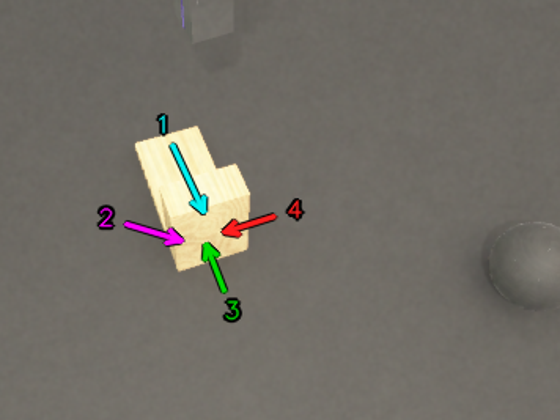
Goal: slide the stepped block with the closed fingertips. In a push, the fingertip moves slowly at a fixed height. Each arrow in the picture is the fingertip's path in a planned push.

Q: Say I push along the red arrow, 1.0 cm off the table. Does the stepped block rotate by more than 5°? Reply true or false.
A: true
